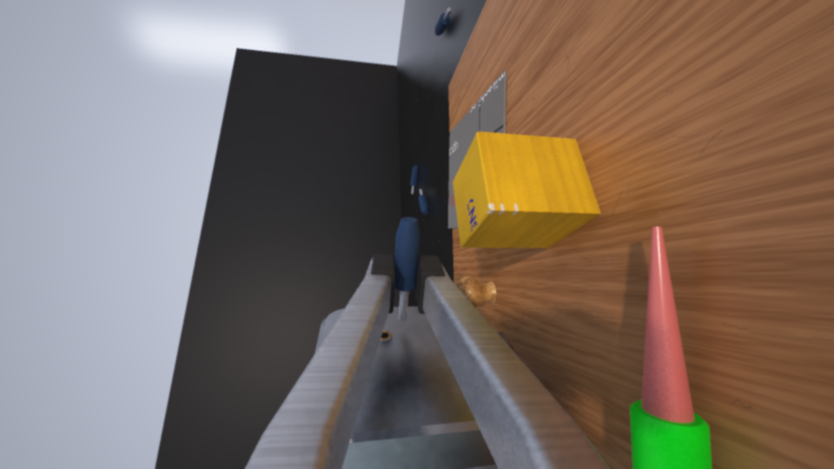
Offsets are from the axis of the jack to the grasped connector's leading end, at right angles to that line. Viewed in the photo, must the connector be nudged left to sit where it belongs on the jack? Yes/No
Yes
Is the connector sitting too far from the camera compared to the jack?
Yes
